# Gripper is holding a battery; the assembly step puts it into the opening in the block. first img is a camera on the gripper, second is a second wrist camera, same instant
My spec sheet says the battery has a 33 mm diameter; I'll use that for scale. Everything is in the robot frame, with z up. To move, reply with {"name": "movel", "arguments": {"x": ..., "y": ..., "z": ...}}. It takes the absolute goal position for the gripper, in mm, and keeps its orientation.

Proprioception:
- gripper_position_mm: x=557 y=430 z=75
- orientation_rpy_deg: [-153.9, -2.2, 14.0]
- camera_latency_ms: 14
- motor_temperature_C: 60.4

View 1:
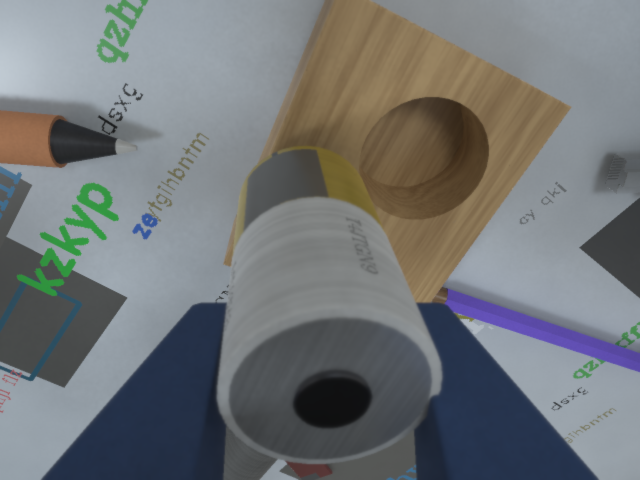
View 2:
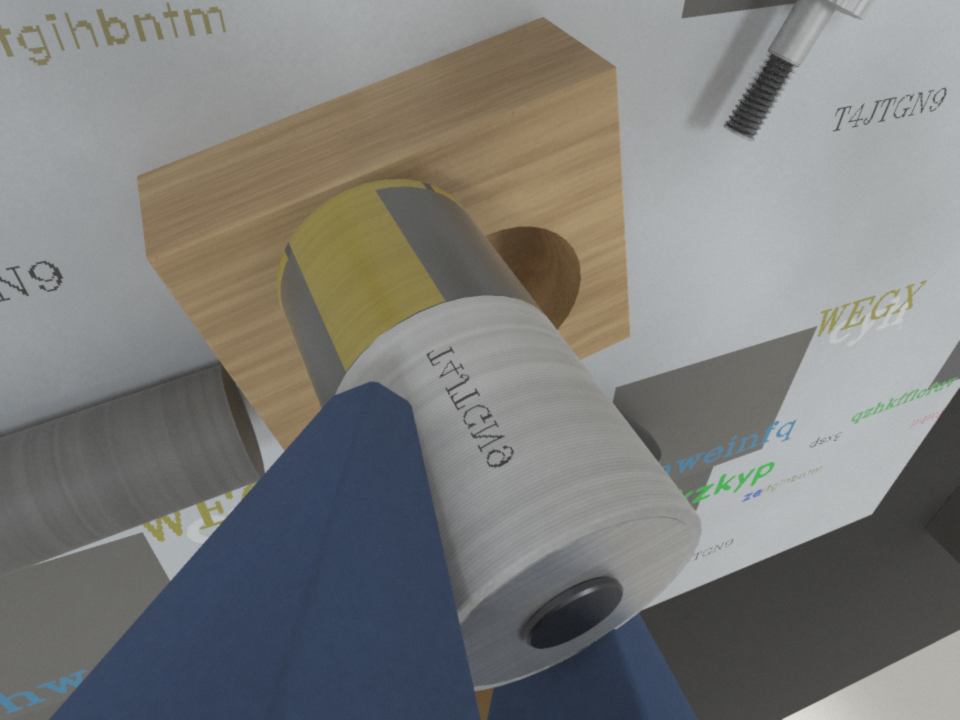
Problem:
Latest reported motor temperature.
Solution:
60.4 C

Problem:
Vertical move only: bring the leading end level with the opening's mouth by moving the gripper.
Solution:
{"name": "movel", "arguments": {"x": 557, "y": 430, "z": 67}}
